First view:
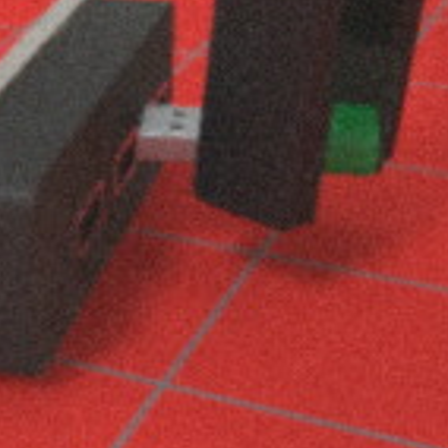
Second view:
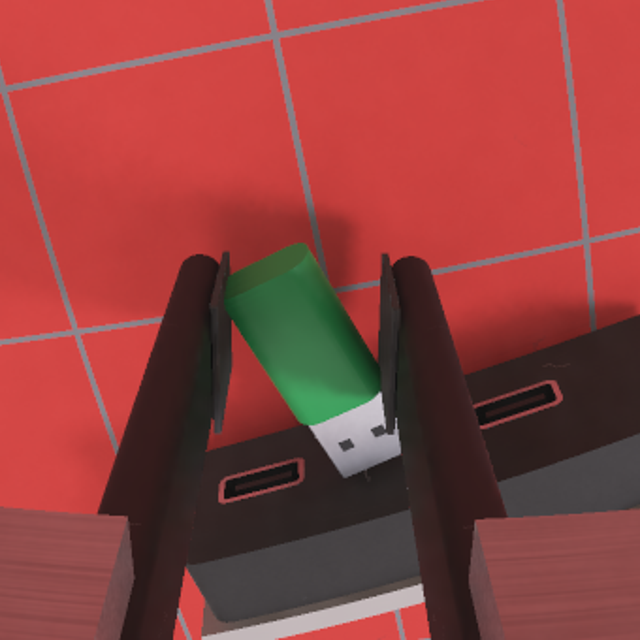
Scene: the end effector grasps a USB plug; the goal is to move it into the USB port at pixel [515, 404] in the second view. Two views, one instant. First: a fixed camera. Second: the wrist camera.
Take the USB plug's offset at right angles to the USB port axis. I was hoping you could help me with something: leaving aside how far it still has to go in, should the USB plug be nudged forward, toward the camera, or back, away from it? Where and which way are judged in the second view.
back
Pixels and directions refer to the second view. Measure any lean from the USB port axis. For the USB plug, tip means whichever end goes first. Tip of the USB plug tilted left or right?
Right
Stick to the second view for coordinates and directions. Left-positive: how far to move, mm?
-22 mm
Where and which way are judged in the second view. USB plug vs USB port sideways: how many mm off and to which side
22 mm, left
